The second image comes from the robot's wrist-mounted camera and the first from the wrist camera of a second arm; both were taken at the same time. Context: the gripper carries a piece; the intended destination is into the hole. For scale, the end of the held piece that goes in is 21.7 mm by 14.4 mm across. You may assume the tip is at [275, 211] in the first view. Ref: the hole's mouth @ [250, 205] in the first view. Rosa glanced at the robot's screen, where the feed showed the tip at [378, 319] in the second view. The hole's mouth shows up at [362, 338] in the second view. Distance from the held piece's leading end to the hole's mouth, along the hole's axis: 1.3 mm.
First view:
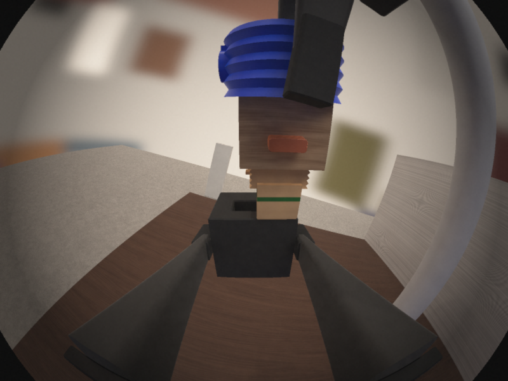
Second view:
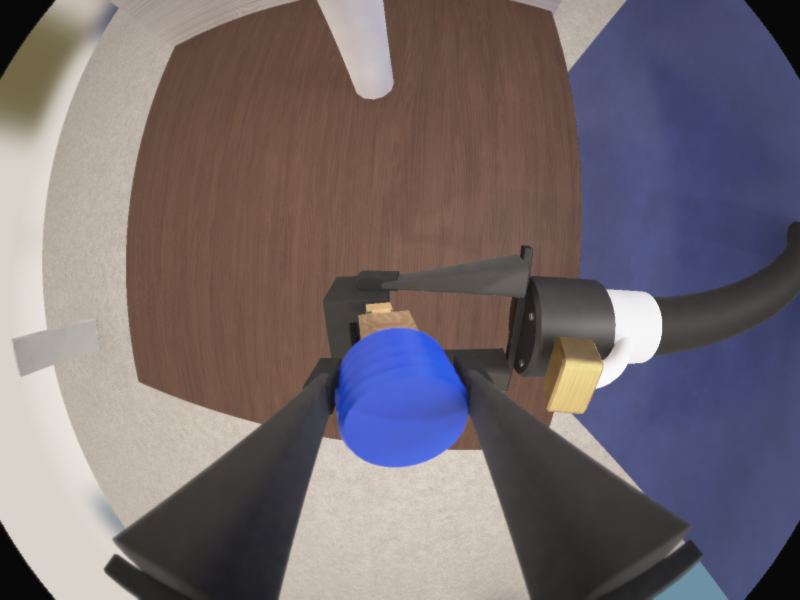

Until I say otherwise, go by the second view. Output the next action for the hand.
Tilt the piece's tail end 8.8 degrees to the left and 2.3 degrees further from the camera, pivoting on its tip. Shift the piece 8 mm to the left and 16 mm further from the camera. Then slide it straight in.

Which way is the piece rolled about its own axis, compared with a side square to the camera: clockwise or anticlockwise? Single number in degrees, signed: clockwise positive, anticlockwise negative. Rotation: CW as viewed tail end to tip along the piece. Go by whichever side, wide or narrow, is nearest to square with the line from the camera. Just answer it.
9.7
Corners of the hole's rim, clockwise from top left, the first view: [234, 200], [267, 200], [269, 210], [231, 210]
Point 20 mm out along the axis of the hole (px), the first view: [250, 174]
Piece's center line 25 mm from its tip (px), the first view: [279, 170]
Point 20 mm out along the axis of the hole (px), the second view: [358, 356]
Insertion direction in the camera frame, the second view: [-0.02, -0.39, 0.92]
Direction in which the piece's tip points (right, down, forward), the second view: [-0.18, -0.37, 0.91]
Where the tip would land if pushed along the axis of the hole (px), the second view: [378, 318]
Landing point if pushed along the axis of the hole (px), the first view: [275, 213]

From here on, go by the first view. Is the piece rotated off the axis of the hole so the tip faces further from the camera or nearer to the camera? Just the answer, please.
Further

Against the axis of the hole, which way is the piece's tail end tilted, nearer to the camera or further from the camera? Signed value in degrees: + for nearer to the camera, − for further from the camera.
9.1

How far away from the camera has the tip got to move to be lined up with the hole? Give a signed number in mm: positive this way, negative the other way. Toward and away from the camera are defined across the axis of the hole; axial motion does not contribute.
11

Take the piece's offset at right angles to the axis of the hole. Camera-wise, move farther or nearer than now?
Farther
